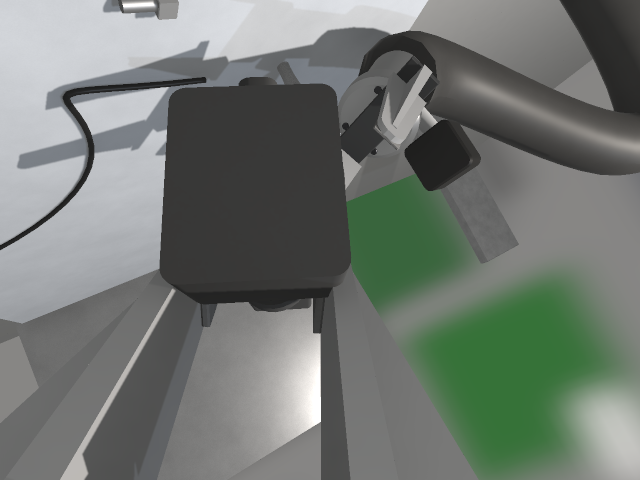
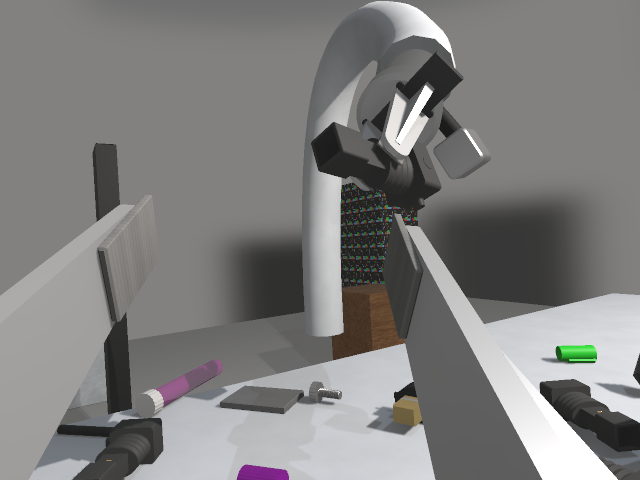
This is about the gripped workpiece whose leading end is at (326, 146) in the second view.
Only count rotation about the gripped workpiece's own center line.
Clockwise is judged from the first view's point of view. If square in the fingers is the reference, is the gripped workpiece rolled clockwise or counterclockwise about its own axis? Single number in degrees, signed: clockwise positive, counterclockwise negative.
-6.6
